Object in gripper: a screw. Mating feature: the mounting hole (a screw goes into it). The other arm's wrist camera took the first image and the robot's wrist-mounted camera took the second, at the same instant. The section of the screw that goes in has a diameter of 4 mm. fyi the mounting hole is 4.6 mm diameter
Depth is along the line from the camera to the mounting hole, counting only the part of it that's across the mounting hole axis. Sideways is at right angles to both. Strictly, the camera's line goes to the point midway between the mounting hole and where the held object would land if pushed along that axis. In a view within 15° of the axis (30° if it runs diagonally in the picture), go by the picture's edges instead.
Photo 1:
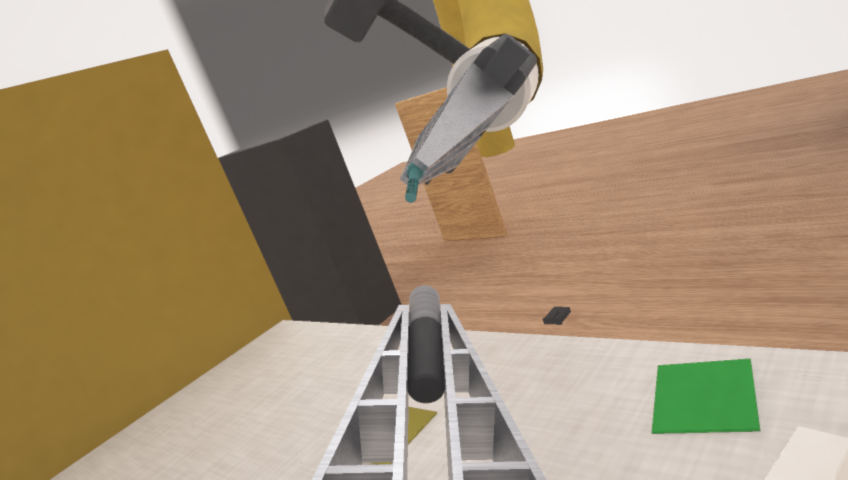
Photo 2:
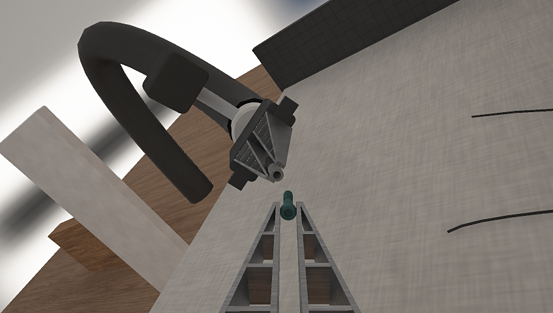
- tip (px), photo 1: (410,198)
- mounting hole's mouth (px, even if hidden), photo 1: (424,297)
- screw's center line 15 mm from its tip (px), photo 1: (414,178)
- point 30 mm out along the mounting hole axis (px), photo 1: (423,246)
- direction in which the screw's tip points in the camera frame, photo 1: [-0.06, 0.53, -0.84]
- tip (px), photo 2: (288,194)
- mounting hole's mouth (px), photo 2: (277,175)
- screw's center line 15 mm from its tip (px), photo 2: (288,206)
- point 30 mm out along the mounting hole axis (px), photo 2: (283,190)
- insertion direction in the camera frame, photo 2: [-0.13, -0.20, 0.97]
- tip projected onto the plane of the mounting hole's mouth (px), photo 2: (273,164)
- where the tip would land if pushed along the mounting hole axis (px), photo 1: (408,281)
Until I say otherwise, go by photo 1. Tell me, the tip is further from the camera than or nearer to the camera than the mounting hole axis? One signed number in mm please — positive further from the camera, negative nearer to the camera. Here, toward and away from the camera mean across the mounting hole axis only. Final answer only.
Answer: -5.0
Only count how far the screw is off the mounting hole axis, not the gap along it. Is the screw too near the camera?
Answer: Yes
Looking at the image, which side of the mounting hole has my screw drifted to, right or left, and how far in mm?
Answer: Left, 4.3 mm
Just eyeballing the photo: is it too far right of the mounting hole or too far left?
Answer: It's too far left.
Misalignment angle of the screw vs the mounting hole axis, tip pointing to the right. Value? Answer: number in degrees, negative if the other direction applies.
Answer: -4
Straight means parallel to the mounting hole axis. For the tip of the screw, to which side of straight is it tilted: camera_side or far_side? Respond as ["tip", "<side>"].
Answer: ["tip", "far_side"]
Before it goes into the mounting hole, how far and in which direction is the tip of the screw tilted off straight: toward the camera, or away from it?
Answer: 7° away from the camera
